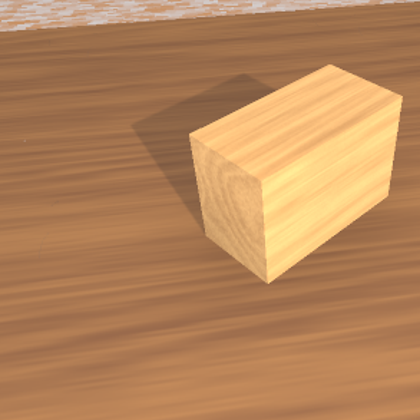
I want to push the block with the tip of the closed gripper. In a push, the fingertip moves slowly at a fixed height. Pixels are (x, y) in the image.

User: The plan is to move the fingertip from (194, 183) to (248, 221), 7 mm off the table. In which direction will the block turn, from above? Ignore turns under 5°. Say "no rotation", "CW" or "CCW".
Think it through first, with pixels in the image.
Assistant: In the image, it goes mostly right.
The center of mass is at (300, 168). Projected to the push's height, it's at (300, 201).
The push's line passes below the center of mass.
Pushing right, below the center of mass, turns it counterclockwise.
Answer: CCW
